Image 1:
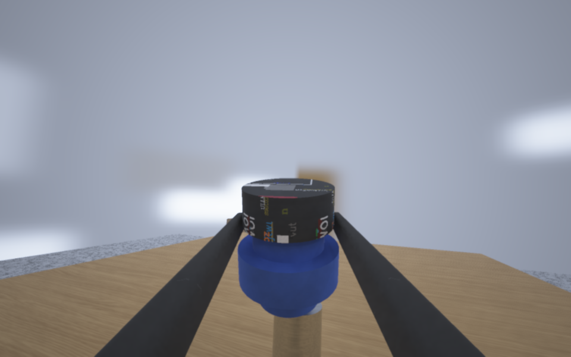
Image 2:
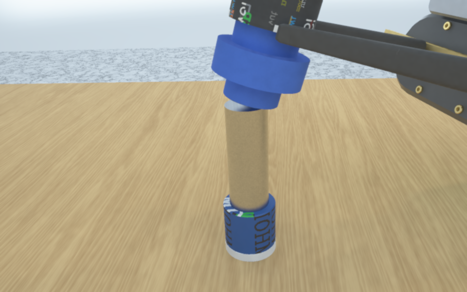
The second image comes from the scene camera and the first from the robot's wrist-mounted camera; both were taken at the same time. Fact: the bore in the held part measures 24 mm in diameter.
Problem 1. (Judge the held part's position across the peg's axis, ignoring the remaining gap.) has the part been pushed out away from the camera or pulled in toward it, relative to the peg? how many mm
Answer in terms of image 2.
pulled in toward the camera, 4.3 mm
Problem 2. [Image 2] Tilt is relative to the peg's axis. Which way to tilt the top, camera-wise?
Toward the camera.
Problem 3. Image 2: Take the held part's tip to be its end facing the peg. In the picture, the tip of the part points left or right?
left
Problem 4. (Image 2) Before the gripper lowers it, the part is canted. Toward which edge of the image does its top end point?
Right
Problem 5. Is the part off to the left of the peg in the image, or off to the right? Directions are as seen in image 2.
It's off to the right.
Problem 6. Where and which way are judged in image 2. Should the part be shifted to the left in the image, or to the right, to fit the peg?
It should be shifted to the left.
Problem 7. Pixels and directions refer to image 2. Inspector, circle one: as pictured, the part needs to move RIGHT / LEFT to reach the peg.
Left
